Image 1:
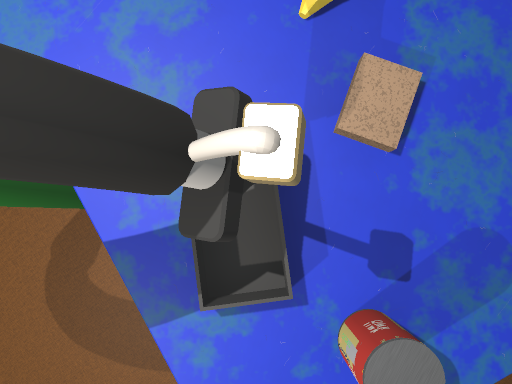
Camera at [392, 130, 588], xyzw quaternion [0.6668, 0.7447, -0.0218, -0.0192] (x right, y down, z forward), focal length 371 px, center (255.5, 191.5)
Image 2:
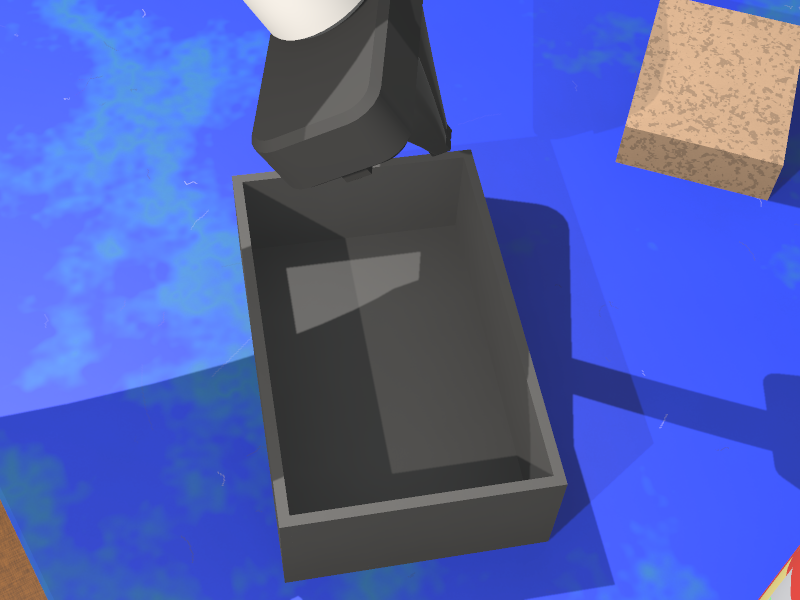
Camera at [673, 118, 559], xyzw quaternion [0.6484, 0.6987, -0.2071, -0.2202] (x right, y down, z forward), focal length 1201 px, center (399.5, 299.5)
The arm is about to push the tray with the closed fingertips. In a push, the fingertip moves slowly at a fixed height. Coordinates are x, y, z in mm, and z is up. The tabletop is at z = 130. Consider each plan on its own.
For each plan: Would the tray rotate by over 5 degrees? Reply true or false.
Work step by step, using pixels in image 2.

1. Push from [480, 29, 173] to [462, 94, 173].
Center of mass: [383, 361]
Path: [141, 462] to [326, 430]
Looking along the push, its line passes 41 mm right of the center of mass.
Pushing on the right turns it counterclockwise.
Answer: true

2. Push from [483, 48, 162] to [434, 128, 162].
Center of mass: [383, 361]
Path: [195, 488] to [422, 388]
Looking along the push, its line passes 26 mm right of the center of mass.
Pushing on the right turns it counterclockwise.
Answer: true

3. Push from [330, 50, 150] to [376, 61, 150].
Center of mass: [383, 361]
Path: [257, 187] to [269, 272]
Looking along the push, its line passes 40 mm right of the center of mass.
Pushing on the right turns it counterclockwise.
Answer: true
